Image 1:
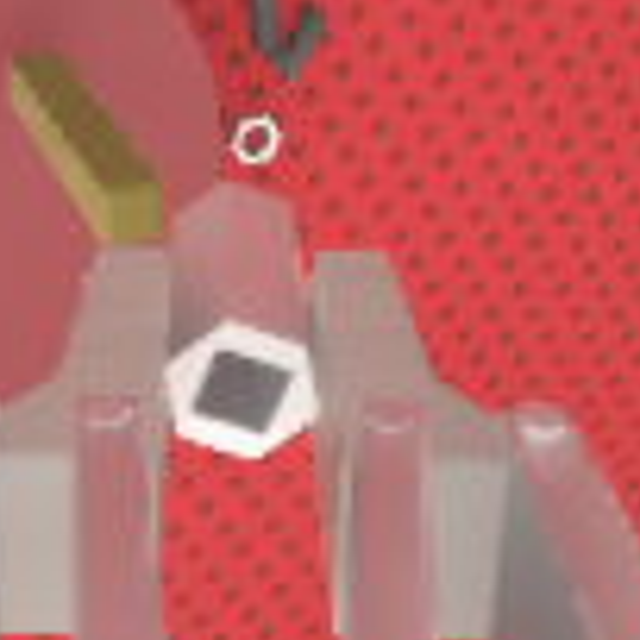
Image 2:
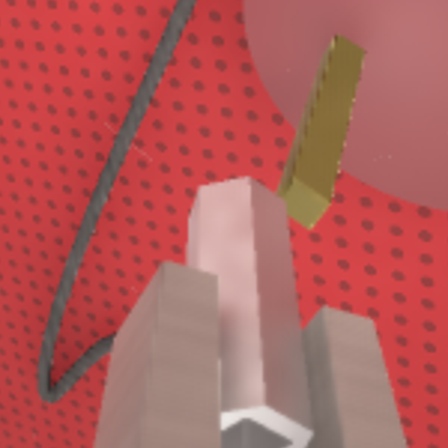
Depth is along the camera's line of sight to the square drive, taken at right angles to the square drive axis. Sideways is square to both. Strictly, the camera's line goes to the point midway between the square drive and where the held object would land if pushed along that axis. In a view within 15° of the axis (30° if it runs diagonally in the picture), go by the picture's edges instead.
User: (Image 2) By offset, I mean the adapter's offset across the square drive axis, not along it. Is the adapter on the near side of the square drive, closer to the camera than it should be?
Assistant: Yes
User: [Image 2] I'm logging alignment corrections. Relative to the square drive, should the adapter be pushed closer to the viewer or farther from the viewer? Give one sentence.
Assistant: It should be pushed farther from the viewer.
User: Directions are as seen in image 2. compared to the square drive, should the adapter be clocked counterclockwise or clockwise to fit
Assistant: counterclockwise
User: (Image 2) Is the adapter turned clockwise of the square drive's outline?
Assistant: Yes.
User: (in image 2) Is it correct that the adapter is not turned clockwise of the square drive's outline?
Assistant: No
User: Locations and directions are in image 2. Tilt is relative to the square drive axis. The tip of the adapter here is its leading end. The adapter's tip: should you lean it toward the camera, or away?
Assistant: away
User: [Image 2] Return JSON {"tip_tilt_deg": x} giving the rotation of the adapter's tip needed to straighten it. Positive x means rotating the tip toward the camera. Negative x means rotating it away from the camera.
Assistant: {"tip_tilt_deg": -4}
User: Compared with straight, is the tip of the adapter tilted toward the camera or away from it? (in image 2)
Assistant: The tip is tilted 4° toward the camera.
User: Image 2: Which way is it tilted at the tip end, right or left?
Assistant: left
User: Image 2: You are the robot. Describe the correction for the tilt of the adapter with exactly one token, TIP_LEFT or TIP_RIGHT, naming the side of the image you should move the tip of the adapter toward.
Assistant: TIP_RIGHT
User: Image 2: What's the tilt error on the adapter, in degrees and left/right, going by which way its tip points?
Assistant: 21° left
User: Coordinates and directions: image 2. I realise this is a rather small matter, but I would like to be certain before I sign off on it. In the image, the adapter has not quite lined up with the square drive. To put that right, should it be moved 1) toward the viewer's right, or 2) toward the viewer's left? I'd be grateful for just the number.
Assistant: 1
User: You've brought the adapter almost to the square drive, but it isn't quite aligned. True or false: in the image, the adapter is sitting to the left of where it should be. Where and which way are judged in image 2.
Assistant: True
